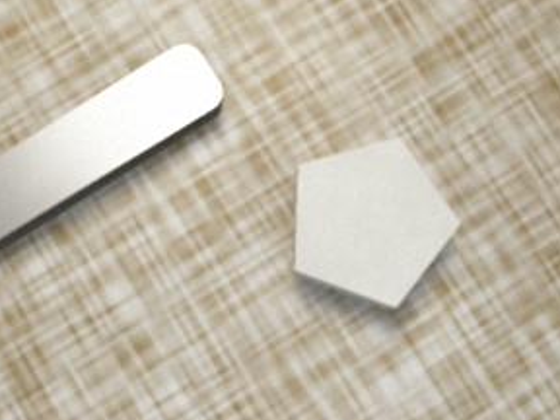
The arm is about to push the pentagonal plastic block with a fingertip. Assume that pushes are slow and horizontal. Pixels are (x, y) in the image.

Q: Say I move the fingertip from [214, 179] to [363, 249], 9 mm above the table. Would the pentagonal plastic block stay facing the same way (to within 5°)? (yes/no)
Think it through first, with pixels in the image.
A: In the image, it goes mostly right.
The center of mass is at [365, 223].
The push's line passes below the center of mass.
Pushing right, below the center of mass, turns it counterclockwise.
Answer: no
